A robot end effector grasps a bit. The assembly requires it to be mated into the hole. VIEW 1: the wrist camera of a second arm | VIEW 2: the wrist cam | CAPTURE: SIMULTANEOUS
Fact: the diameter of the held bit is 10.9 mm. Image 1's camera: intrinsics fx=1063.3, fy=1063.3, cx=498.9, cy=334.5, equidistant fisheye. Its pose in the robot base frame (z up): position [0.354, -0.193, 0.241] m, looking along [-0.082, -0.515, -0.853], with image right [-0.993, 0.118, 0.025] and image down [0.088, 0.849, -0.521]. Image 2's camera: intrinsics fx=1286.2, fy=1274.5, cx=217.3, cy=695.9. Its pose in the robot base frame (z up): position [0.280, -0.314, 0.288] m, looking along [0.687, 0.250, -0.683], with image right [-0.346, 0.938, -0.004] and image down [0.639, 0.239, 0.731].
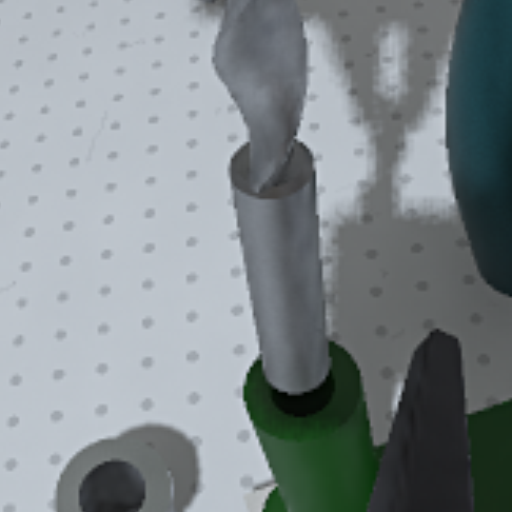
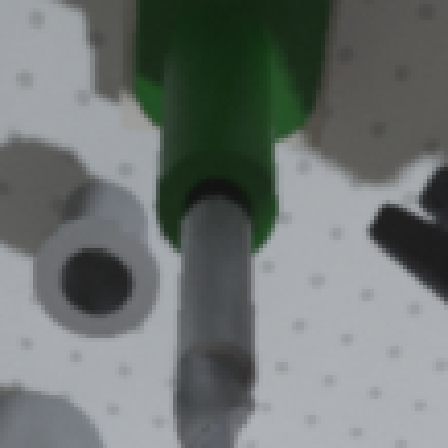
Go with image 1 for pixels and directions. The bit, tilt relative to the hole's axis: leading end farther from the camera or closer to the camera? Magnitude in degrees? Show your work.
If it were straight, the bit would be seen about 31° from end-on
It's seen about 32° from end-on
Its tail end leans 32 - 31 = 1° farther from the camera, so its leading end points closer to the camera
Answer: 1° closer
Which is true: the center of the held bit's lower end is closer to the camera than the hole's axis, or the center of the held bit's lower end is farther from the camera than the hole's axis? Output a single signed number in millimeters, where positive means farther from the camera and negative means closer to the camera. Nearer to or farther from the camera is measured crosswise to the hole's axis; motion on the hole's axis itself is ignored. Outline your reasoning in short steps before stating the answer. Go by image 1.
Image 1: leading end at (296, 367), hole at (302, 387)
Image 2: leading end at (216, 228), hole at (216, 209)
Let g be the gap along the axis, d the offset away from image 1's camera, and s the offset to the right in image 1
s ≈ 0.0 mm
In image 1 it looks 3.3 mm out along the axis: 0.5 g + 0.87 d = 3.3
In image 2 it looks -0.1 mm across the axis (right is positive): -0.99 d + 0.13 s = -0.1
Solving: g = 6.4 mm, d = 0.1 mm
Answer: 0.1
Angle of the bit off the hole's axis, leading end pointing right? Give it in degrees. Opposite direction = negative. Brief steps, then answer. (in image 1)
Leading end at (296, 367)
50 mm back along its center line: (270, 158)
If it were straight, that would be at (243, 167)
The difference has a component of 28.7 px right
At about 8.01 px/mm, that's 28.7 / 8.01 = 3.6 mm
Its tail end leans asin(3.6 / 50) = 4° that way, so its leading end points left
Answer: -4
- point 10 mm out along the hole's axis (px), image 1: (293, 357)
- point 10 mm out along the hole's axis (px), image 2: (216, 239)
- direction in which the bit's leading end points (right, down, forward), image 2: [0.00, -0.68, 0.73]
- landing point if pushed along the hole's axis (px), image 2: (216, 209)
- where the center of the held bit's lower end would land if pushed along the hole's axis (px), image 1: (302, 387)
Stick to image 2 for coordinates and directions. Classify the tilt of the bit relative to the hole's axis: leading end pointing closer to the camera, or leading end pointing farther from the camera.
farther
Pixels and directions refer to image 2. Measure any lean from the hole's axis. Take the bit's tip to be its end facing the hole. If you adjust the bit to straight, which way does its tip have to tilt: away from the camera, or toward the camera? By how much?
Toward the camera, 4 degrees
